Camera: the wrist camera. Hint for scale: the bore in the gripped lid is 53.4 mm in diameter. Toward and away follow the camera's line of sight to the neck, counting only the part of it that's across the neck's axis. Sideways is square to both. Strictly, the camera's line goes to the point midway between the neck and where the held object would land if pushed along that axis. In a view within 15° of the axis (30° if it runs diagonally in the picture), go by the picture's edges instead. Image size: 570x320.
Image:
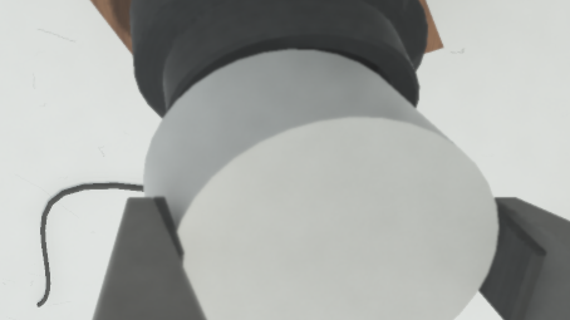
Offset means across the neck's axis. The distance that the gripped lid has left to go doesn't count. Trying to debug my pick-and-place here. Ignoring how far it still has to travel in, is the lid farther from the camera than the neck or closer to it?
Farther
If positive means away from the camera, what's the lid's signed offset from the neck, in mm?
+1 mm
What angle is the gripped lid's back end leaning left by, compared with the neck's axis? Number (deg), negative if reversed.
-12
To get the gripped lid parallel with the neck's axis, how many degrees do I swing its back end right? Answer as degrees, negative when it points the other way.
-12
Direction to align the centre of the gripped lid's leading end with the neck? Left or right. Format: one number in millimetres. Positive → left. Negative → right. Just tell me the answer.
-5
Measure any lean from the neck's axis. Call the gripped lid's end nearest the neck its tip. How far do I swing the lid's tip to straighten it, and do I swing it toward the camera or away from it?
18°, toward the camera
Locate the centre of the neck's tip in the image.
(289, 115)
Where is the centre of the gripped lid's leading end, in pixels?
(277, 171)
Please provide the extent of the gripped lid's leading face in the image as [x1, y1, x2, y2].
[144, 49, 413, 277]
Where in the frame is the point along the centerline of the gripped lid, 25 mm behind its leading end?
(329, 253)
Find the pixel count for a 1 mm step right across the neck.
4.8
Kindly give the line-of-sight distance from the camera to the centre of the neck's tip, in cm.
16.7 cm
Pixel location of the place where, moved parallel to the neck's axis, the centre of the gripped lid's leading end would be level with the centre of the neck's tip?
(265, 123)
